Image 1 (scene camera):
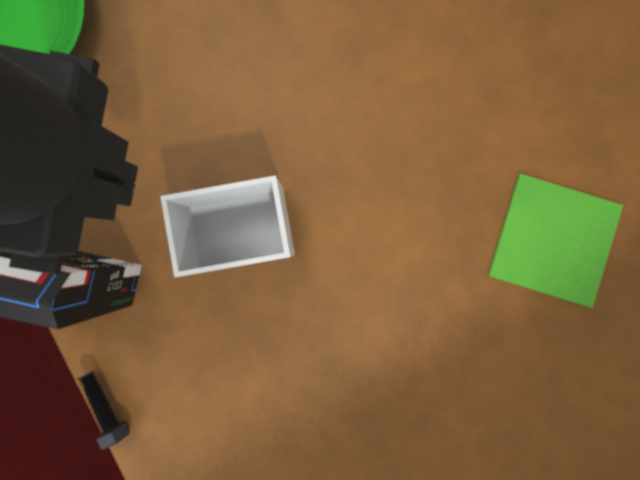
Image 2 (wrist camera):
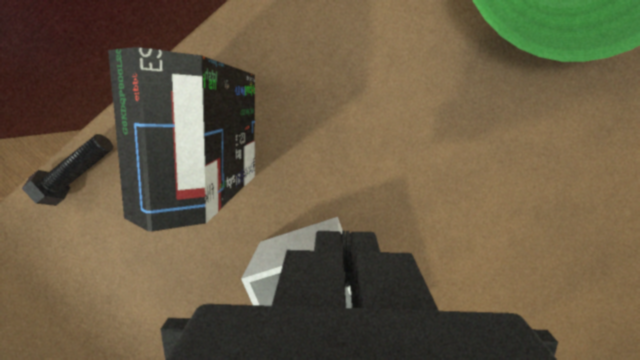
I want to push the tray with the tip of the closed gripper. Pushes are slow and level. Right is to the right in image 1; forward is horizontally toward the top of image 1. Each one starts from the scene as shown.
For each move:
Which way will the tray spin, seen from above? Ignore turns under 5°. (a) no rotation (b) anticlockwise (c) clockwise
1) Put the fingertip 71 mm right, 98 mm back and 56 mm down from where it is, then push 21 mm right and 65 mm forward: b
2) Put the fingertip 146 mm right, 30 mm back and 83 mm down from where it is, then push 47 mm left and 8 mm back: c
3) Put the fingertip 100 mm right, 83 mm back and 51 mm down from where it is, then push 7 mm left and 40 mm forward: b
